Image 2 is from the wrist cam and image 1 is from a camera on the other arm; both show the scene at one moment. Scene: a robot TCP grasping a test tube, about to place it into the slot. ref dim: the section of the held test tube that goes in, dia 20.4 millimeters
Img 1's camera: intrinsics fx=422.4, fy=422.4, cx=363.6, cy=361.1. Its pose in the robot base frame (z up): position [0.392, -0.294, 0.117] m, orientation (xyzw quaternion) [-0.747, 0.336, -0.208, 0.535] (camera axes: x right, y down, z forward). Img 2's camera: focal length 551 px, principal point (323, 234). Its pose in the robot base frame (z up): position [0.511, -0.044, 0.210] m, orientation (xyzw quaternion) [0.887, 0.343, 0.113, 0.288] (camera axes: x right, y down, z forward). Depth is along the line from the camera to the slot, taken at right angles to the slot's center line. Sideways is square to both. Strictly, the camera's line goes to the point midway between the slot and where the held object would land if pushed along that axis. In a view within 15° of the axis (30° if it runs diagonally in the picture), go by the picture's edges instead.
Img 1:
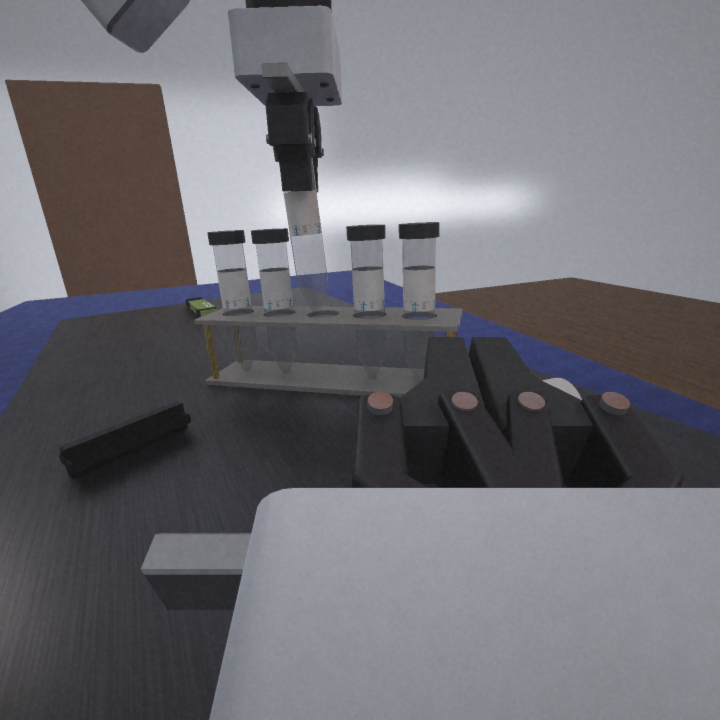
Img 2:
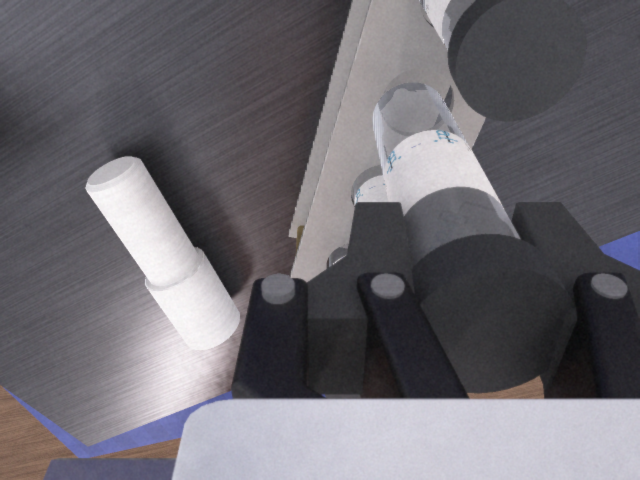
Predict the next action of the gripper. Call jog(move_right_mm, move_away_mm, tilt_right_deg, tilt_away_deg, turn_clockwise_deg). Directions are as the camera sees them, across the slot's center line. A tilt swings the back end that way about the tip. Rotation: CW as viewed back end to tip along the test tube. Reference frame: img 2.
jog(3.9, 5.2, -1, 3, 0)
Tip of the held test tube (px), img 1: (317, 312)
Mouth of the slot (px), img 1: (323, 314)
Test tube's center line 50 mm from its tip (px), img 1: (306, 236)
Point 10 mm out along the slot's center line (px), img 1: (322, 299)
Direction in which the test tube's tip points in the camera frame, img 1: [0.10, 0.94, 0.33]
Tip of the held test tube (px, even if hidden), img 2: (401, 96)
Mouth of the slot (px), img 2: (417, 103)
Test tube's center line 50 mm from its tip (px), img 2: (428, 171)
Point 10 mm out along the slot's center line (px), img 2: (422, 117)
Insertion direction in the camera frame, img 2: [0.00, -0.59, 0.81]
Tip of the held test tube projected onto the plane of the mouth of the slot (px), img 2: (400, 93)
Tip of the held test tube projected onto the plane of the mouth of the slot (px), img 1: (317, 316)
